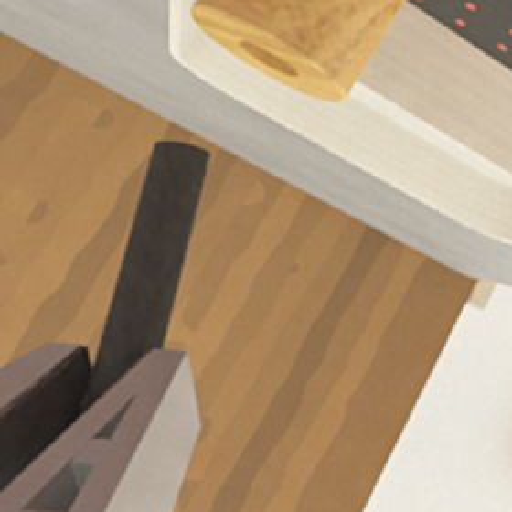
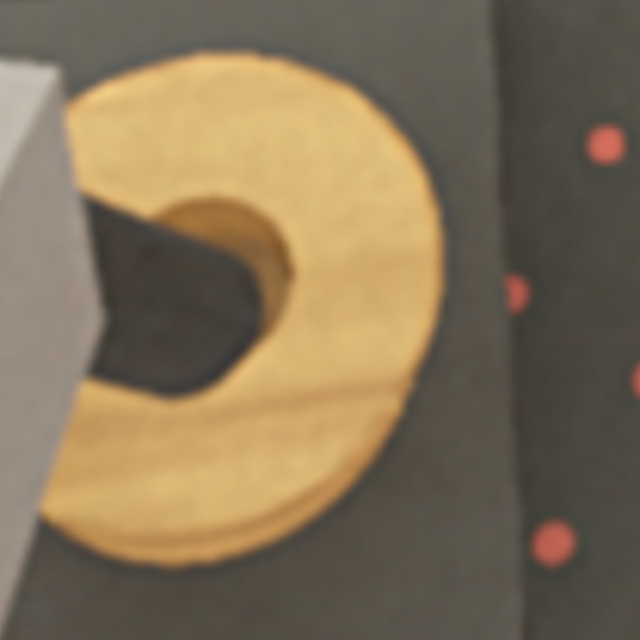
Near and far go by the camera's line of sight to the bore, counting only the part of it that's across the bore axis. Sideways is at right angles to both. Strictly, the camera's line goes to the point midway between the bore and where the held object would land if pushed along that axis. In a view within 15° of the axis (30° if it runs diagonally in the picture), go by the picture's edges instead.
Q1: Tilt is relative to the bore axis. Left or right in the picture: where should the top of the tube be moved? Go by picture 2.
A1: Right

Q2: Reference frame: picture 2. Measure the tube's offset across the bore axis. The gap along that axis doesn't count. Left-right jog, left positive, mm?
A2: 1 mm

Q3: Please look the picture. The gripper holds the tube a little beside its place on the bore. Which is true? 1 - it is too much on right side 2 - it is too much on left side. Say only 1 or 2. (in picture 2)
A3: 1

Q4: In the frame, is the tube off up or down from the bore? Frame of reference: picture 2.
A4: down

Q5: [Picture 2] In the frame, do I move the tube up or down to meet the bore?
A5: up

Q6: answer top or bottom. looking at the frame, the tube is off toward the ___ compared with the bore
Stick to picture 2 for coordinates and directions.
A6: bottom
